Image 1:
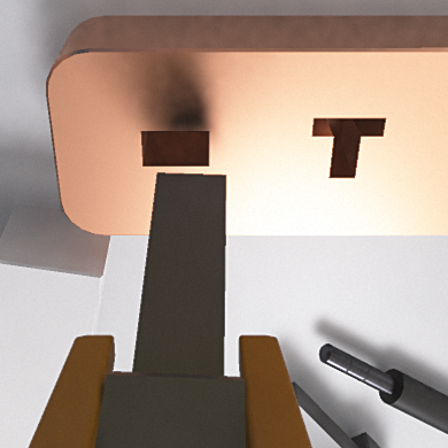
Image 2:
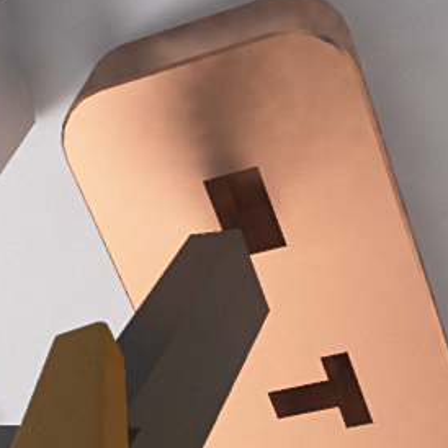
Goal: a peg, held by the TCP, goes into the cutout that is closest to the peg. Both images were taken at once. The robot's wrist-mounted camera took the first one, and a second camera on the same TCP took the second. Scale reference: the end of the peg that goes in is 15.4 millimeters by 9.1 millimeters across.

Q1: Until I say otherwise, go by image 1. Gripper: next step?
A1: Tilt the peg's rear end 16.1° toward the viewer, pivoting on its tip. Shift the peg 4.1 mm to the left and 3.3 mm toward the viewer. Then slide it straight in.
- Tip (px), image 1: (192, 186)
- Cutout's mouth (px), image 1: (175, 149)
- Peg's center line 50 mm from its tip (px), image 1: (176, 425)
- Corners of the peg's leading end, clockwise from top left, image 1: (156, 172), (226, 174), (225, 200), (158, 198)
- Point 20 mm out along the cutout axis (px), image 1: (172, 198)
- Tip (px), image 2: (230, 272)
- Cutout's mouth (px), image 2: (245, 213)
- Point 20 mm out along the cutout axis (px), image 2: (239, 280)
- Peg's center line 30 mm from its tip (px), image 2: (154, 400)
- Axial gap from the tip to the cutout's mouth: 10.6 mm
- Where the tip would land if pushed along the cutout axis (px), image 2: (233, 238)
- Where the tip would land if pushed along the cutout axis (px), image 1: (192, 161)
